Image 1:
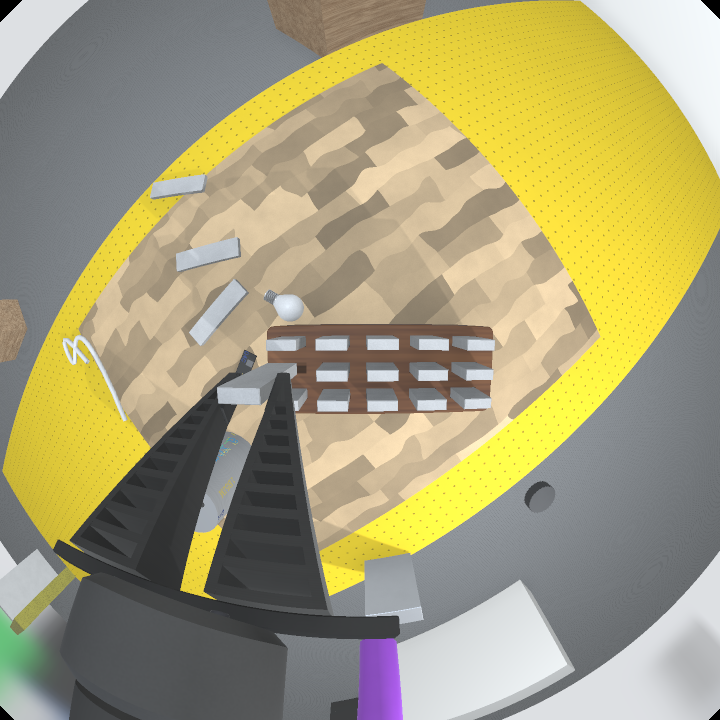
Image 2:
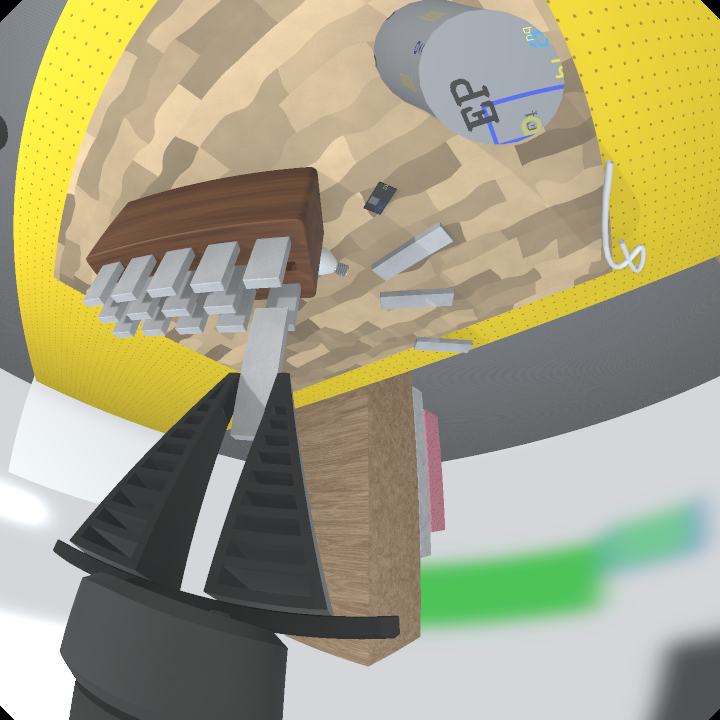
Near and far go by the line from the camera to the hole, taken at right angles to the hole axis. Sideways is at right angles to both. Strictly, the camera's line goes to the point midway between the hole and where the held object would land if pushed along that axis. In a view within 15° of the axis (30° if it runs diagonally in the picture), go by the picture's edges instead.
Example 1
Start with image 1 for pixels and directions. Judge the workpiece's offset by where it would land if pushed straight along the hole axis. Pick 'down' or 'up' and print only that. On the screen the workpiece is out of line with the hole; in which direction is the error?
up
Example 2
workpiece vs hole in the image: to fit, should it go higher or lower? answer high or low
low
